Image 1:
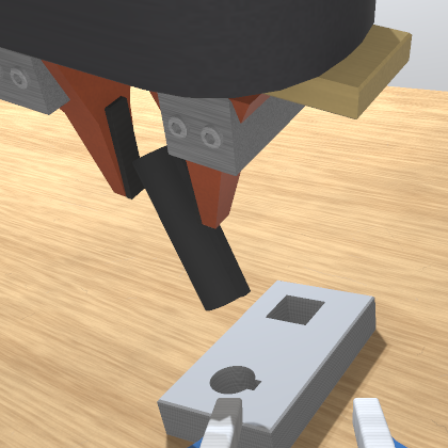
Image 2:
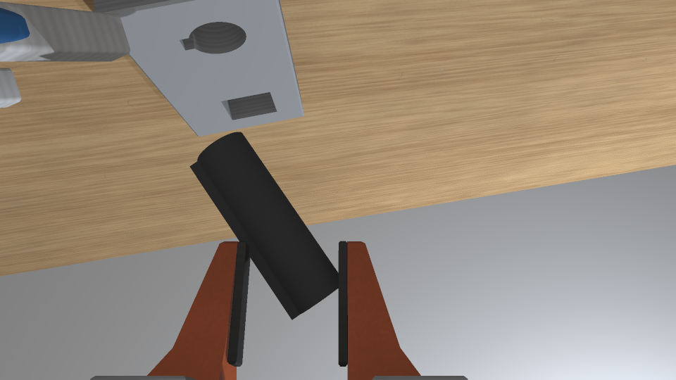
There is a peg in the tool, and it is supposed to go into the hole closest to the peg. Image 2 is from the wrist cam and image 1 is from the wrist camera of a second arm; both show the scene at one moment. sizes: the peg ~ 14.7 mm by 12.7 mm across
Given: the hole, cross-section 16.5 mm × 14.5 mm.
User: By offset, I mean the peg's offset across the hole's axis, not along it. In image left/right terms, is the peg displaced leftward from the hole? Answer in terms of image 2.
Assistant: Yes

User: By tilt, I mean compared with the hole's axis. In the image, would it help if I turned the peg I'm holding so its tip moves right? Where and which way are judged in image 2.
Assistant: Yes

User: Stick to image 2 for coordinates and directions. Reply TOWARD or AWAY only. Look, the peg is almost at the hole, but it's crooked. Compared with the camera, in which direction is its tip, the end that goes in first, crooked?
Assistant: TOWARD

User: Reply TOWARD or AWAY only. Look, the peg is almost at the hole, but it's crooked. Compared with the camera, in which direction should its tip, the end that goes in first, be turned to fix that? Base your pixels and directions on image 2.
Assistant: AWAY

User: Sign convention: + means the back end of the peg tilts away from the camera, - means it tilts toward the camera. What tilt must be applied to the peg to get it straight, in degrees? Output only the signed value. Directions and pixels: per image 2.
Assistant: -2
